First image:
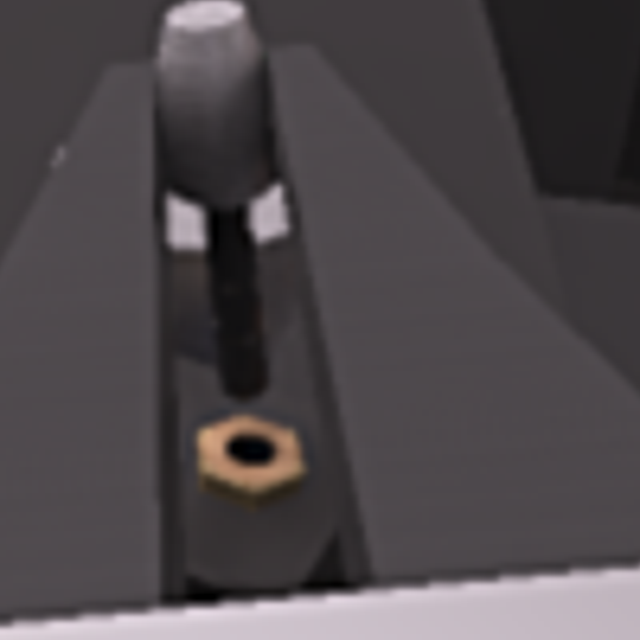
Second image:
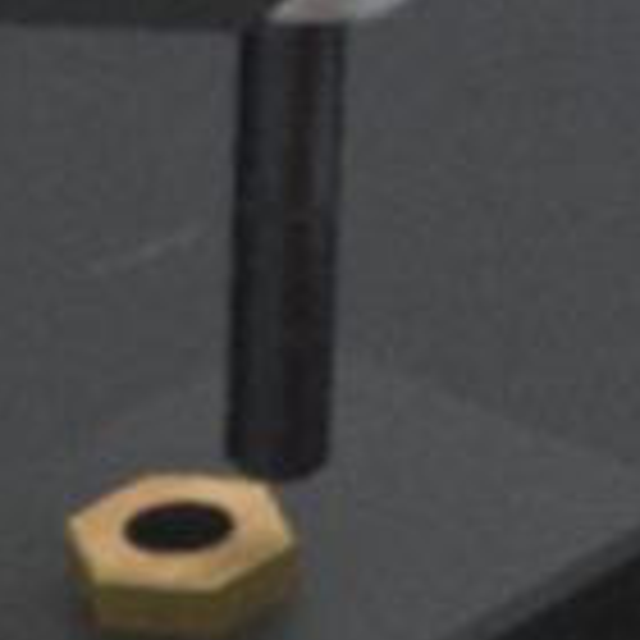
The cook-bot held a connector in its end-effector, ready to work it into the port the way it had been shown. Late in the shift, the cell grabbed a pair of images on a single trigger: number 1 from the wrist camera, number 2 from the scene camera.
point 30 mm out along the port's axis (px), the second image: (131, 77)
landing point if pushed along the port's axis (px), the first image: (242, 417)
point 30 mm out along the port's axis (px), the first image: (272, 249)
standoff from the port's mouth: 0.4 cm
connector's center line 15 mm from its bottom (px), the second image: (284, 231)
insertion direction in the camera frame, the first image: [-0.05, 0.87, 0.48]
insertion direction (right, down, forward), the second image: [0.12, 0.94, 0.31]
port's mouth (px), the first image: (250, 450)
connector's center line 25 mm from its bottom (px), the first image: (227, 219)
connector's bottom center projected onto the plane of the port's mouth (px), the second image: (282, 531)
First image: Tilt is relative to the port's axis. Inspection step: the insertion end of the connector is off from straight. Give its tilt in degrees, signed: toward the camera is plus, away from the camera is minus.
3°
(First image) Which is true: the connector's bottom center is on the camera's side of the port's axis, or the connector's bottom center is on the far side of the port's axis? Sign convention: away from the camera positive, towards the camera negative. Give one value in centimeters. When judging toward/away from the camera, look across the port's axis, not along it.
0.6
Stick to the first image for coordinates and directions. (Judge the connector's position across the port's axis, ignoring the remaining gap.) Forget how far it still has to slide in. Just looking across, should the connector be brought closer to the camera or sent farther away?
closer
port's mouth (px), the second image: (178, 527)
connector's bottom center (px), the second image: (276, 470)
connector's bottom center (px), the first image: (245, 392)
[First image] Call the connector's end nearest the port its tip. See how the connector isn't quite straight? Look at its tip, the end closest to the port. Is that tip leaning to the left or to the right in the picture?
Right
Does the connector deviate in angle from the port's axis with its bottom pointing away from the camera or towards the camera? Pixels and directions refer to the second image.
towards
